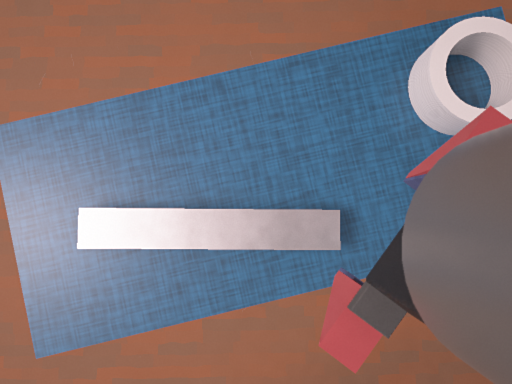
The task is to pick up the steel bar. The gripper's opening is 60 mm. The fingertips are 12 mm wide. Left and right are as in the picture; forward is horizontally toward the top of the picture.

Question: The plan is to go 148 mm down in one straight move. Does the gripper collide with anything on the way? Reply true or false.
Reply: false
